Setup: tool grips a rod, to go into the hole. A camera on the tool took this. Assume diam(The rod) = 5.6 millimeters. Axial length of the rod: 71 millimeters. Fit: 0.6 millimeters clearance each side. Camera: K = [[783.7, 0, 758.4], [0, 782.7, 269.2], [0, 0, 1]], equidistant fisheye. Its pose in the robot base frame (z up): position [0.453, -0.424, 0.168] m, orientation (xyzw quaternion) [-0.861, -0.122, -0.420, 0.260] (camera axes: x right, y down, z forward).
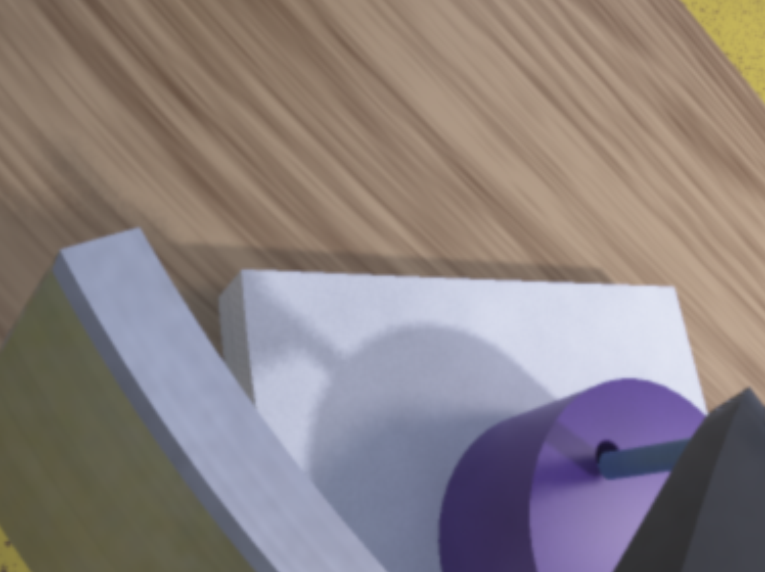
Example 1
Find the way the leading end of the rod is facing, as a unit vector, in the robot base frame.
[-0.09, 0.04, -0.99]

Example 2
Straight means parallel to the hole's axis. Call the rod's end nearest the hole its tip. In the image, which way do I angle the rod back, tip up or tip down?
Tip down

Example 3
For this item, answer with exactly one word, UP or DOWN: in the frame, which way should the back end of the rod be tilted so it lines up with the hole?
UP

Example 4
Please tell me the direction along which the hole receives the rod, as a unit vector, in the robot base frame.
[0.00, 0.00, -1.00]

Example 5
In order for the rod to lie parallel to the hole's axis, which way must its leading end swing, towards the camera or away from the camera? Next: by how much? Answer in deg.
4° away

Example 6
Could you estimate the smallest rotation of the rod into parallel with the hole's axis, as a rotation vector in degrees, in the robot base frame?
[-3, -5, 0]

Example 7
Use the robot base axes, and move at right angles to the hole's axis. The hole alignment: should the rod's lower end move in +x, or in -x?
+x

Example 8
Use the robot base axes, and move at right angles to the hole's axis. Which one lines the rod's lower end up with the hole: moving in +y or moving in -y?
+y

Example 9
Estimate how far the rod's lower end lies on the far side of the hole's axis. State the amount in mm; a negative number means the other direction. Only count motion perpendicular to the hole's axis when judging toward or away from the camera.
-3.2
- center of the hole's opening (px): [609, 456]
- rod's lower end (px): [606, 466]
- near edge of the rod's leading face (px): [599, 468]
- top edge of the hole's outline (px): [604, 440]
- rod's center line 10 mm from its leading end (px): [644, 460]
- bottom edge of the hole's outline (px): [613, 472]
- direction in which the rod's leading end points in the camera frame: [-0.84, 0.27, 0.47]
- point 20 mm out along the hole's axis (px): [680, 435]
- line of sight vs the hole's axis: 44°
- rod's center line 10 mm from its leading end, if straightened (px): [641, 457]
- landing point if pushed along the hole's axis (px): [600, 468]
